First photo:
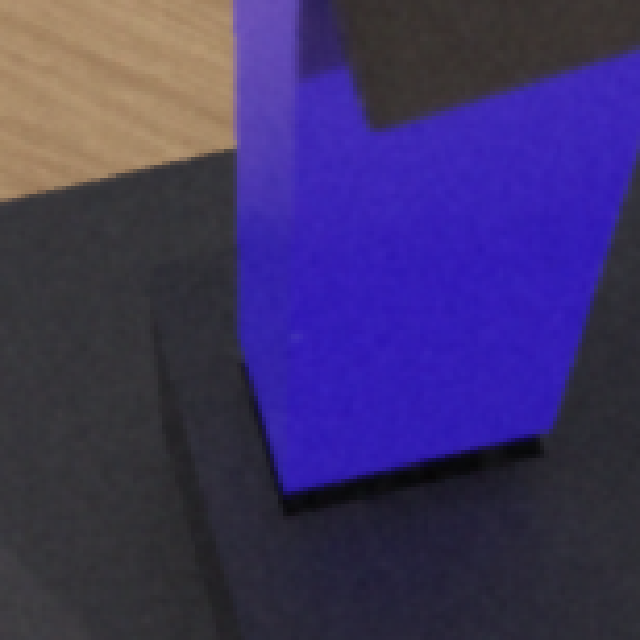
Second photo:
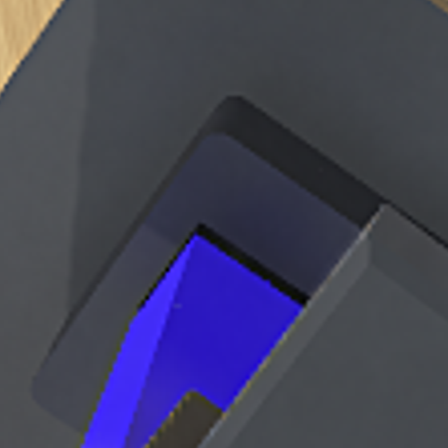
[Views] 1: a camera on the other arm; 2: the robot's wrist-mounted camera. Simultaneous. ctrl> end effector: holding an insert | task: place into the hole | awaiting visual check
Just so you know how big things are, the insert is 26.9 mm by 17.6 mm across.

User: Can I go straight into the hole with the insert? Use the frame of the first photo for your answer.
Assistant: Yes. It's lined up and straight, so guide it straight in.
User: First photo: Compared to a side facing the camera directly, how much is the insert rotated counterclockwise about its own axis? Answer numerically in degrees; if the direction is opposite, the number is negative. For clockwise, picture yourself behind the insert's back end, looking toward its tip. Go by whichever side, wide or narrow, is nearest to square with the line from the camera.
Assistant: +22.7
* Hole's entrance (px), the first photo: (390, 409)
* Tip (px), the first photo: (393, 383)
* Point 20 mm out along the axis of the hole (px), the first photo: (402, 315)
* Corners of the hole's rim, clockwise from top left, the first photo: (239, 364), (493, 304), (545, 455), (283, 518)
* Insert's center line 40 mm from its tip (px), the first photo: (423, 164)
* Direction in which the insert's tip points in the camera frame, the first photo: [0.04, 0.35, 0.94]
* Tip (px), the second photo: (235, 327)
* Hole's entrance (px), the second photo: (238, 314)
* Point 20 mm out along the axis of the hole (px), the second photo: (229, 358)
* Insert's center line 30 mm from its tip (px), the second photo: (220, 401)
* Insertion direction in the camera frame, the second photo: [-0.12, -0.33, 0.94]
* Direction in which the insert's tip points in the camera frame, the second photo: [-0.12, -0.34, 0.93]
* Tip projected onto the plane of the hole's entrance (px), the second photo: (237, 314)
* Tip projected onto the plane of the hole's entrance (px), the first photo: (389, 410)
